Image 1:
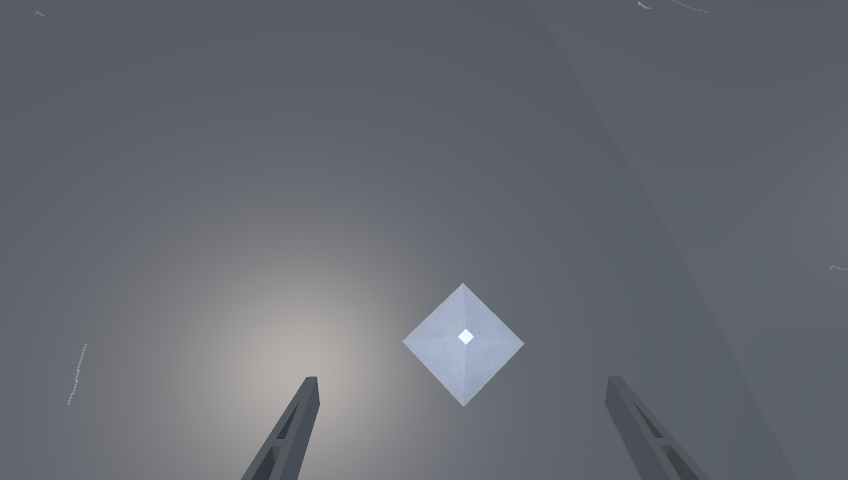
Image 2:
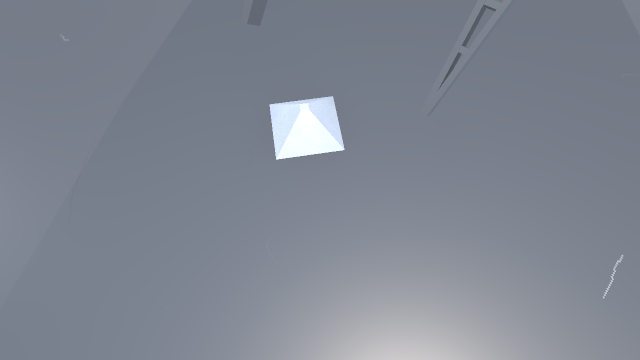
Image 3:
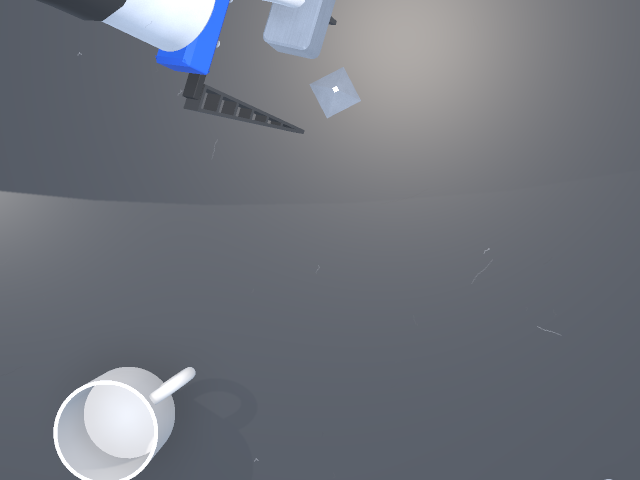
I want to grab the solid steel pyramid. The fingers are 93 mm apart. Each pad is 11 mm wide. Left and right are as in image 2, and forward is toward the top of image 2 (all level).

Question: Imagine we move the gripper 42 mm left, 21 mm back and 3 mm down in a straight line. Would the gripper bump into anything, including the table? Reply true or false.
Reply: false
